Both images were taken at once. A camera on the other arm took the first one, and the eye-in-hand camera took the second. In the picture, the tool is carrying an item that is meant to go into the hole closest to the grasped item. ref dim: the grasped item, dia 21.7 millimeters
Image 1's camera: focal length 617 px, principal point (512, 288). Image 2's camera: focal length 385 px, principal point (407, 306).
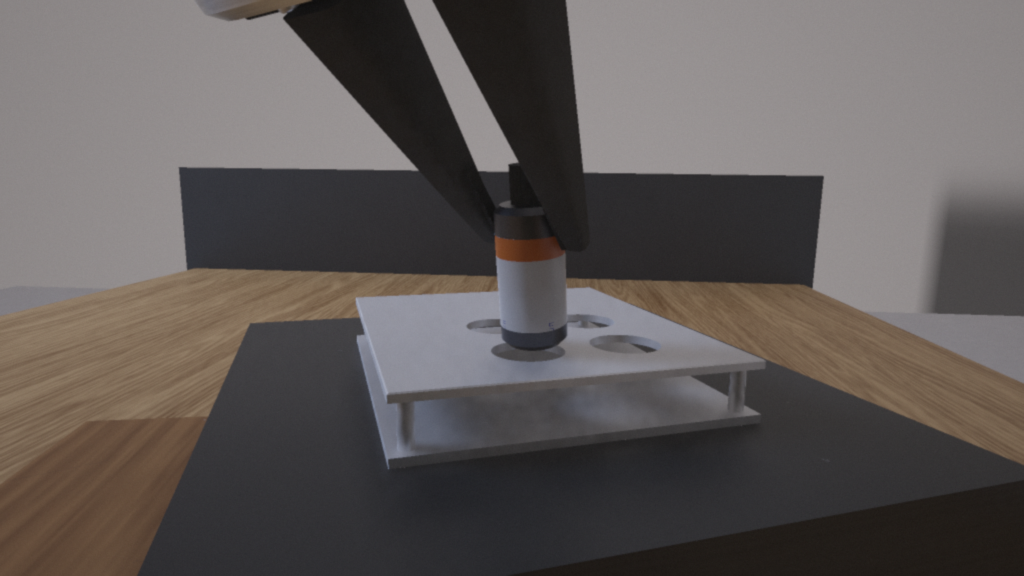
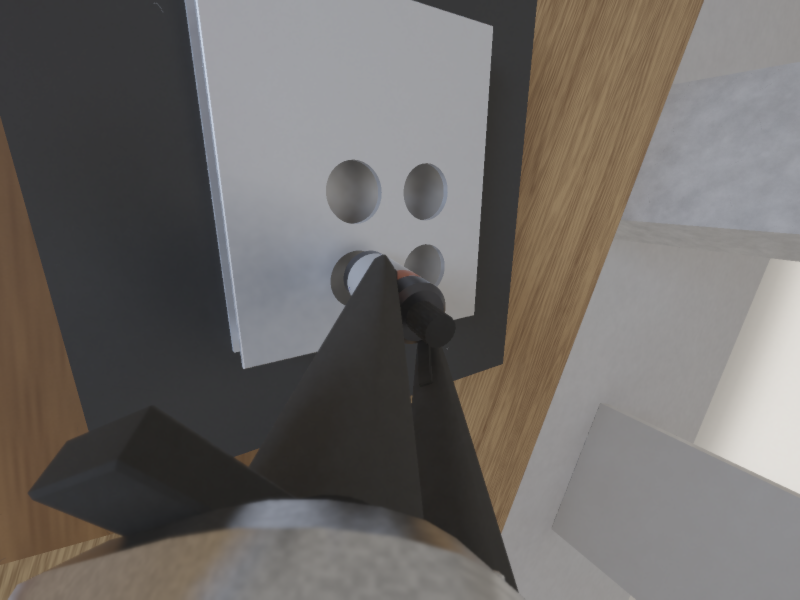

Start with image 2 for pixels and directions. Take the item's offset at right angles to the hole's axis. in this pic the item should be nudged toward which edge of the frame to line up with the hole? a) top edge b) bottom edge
b
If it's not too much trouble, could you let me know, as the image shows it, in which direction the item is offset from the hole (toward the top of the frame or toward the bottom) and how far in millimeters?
Toward the top of the frame, 3 mm
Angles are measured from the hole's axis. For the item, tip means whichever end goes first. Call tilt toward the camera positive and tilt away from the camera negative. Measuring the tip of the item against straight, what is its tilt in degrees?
-3°
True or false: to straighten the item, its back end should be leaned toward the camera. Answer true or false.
false
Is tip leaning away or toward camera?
away
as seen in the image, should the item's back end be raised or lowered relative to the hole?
it should be raised.
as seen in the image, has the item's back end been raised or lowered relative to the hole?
it's been lowered.
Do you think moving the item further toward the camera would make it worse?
No
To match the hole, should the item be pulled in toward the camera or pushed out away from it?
Pulled in
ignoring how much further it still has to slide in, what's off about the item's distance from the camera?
it's too far
